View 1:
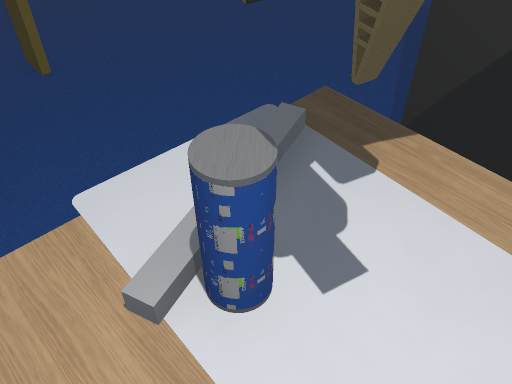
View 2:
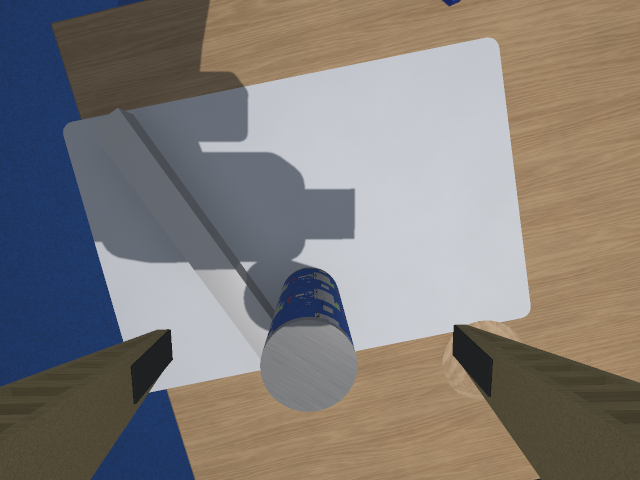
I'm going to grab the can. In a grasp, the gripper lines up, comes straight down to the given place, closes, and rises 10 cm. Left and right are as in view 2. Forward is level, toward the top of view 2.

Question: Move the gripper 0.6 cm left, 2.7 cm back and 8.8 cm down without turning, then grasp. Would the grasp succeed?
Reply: Yes.
